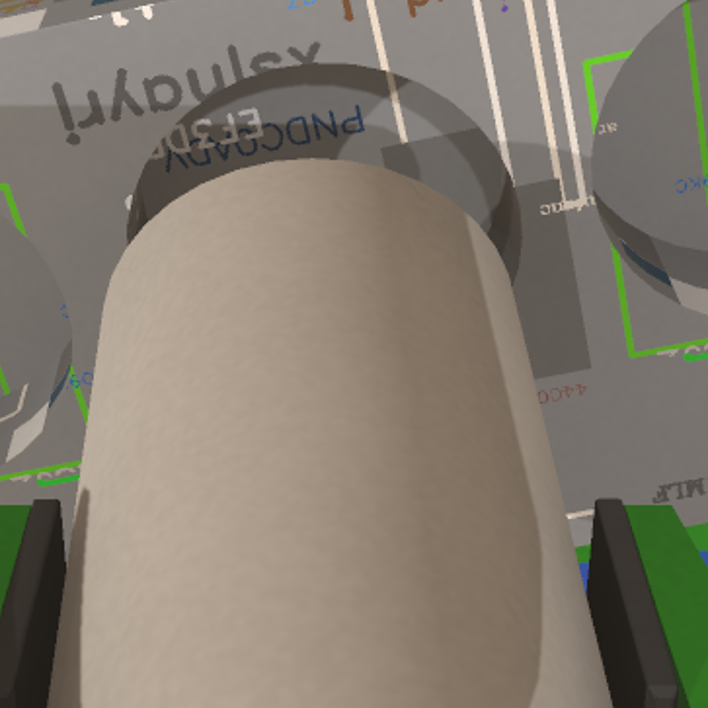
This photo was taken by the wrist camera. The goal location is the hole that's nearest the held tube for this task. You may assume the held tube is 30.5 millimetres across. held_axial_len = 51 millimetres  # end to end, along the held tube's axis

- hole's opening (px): (324,246)
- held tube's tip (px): (309,332)
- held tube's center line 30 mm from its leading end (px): (326,669)
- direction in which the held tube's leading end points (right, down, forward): [-0.03, -0.53, 0.85]
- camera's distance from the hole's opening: 11.6 cm
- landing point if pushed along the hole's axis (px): (308,271)
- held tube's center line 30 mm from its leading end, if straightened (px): (317,624)

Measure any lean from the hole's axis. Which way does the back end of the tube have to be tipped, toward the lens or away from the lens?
Toward the lens

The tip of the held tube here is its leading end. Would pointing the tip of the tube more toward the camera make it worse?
Yes

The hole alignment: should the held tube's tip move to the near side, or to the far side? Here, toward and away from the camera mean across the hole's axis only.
near side

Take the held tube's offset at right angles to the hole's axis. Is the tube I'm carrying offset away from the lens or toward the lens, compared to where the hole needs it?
It's offset away from the lens.

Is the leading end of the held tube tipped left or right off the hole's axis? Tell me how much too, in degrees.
left, 1 deg

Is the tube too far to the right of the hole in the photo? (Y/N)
N
